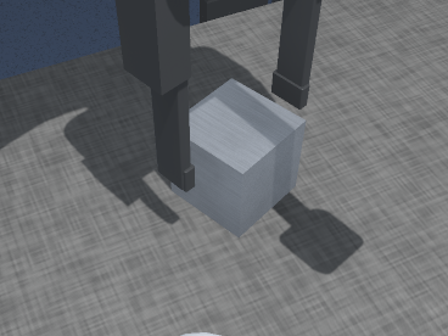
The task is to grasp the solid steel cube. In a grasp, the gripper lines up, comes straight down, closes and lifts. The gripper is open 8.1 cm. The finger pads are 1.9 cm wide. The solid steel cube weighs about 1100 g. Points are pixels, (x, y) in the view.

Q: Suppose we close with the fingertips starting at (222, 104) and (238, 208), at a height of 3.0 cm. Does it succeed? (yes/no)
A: yes
